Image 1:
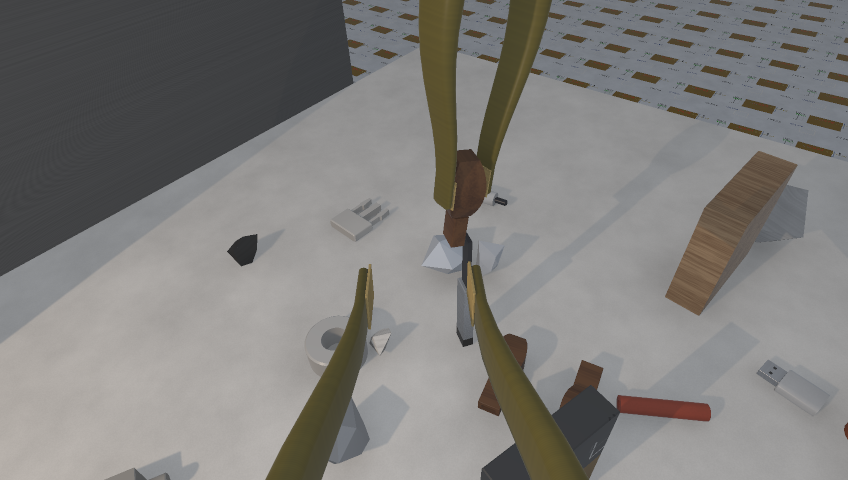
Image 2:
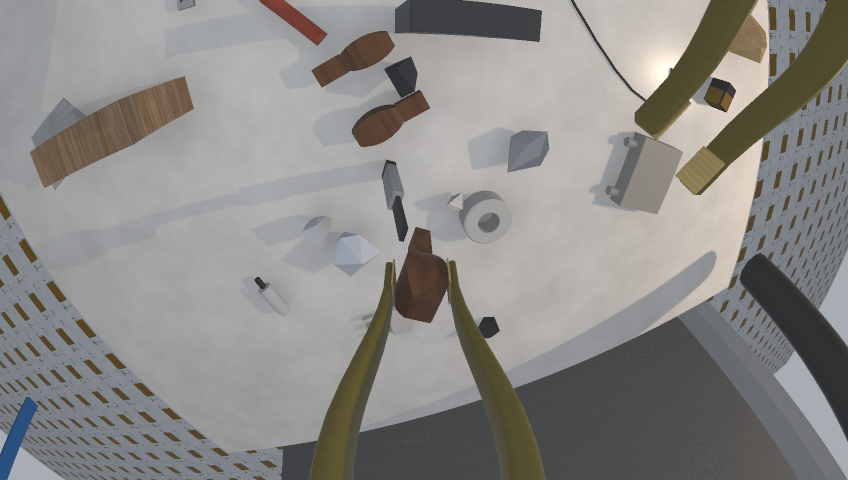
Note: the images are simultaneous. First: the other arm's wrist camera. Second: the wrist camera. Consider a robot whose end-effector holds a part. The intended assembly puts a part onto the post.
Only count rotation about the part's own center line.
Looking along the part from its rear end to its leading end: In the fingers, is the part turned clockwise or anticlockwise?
clockwise
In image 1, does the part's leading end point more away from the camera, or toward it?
away
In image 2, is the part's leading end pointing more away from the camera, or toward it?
away
